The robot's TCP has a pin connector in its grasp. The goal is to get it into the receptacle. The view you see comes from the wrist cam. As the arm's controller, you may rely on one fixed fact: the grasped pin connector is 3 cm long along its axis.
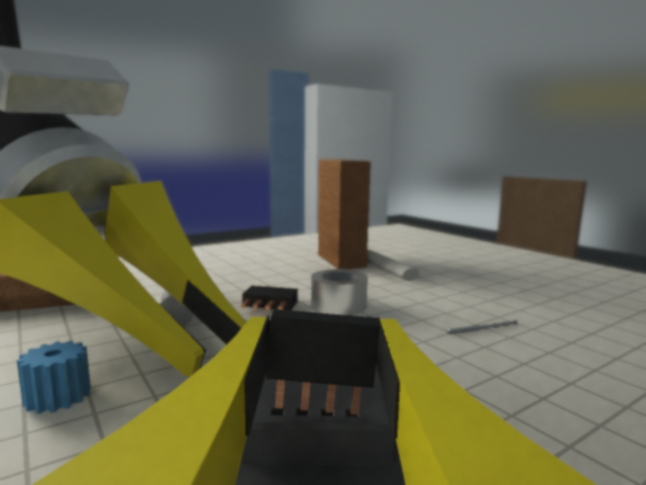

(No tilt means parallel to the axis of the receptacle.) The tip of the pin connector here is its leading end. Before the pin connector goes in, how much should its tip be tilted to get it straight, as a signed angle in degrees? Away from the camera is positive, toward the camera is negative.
+6°

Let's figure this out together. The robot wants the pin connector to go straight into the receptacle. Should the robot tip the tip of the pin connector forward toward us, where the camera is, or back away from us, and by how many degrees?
Back away from us, 6 degrees.

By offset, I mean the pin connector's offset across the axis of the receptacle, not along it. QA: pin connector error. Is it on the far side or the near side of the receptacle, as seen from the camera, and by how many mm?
Near side, 1.8 mm

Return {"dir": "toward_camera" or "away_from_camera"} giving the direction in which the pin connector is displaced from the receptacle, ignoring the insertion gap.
{"dir": "toward_camera"}

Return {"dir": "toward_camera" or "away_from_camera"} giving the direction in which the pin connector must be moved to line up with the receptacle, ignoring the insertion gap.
{"dir": "away_from_camera"}

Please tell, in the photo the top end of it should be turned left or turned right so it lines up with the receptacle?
left

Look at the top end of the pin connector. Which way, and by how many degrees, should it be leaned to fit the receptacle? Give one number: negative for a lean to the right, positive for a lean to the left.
+4°
